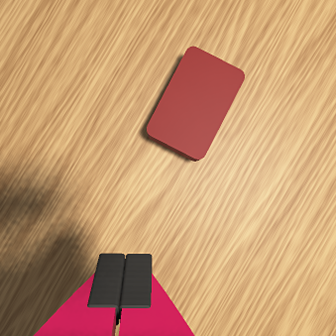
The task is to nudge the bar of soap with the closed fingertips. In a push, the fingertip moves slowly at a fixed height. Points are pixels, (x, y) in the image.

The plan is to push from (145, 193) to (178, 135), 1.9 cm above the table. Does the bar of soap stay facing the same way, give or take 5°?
Yes

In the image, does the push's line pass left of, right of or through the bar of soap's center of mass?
Through it
